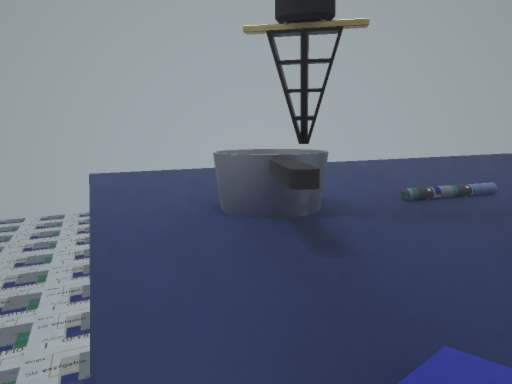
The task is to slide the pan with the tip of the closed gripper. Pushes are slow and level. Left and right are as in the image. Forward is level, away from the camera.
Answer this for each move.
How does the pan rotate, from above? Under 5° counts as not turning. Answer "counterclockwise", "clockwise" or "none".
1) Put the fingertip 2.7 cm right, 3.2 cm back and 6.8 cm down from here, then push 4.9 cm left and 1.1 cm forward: clockwise
